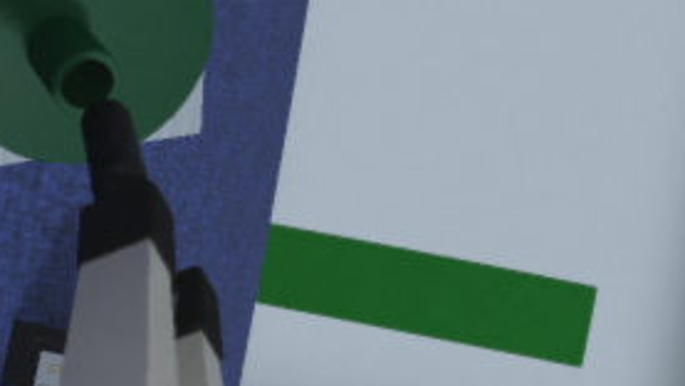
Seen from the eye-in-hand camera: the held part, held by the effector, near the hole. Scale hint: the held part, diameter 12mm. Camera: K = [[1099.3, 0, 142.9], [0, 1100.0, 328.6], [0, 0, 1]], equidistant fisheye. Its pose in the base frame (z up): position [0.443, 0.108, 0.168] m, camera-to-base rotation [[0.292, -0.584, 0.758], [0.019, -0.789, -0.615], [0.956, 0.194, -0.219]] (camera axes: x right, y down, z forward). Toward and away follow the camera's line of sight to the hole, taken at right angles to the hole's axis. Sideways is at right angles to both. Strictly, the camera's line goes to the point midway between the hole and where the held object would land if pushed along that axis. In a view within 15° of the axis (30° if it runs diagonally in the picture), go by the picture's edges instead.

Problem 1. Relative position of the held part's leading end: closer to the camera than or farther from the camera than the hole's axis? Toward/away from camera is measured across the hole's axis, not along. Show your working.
Leading end at [105, 120], hole at [87, 84]
Gap along the axis ≈ 13.2 mm
Pushed straight in, it lands at [88, 97]
Its miss has a component of 11.0 px farther from the camera
Scale that way ≈ 3.52 px/mm
Offset = 11.0 / 3.52 = 3.1 mm
Final answer: farther

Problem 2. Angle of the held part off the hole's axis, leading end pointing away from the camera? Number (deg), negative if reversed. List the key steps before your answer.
Leading end at [105, 120]
30 mm back along its center line: [118, 176]
If it were straight, that would be at [151, 181]
The difference has a component of 21.0 px closer to the camera
At about 3.84 px/mm, that's 21.0 / 3.84 = 5.5 mm
Its tail end leans asin(5.5 / 30) = 11° that way, so its leading end points farther from the camera
Final answer: 11

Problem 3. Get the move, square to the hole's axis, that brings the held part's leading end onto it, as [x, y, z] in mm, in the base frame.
[-0.1, 3.5, -0.2]

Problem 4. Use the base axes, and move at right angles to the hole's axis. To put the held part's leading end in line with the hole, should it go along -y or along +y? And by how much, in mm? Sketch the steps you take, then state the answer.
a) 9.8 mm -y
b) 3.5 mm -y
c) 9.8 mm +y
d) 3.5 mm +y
Move right ≈ 1.7 mm, along [0.51, 0.53, 0.67]
Move farther from the camera ≈ -3.1 mm, along [0.32, -0.85, 0.43]
y: 1.7 × 0.53 + -3.1 × -0.85 = 3.5 mm
Final answer: d

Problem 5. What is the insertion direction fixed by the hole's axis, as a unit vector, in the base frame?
[0.80, 0.00, -0.60]

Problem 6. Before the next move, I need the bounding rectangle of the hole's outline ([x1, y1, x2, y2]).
[61, 59, 113, 109]

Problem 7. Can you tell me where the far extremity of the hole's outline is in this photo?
[101, 103]

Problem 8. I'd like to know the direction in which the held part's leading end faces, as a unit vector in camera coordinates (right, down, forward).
[-0.12, -0.56, 0.82]

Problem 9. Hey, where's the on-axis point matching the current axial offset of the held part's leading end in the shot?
[105, 107]

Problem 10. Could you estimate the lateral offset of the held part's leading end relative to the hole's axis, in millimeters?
3.6
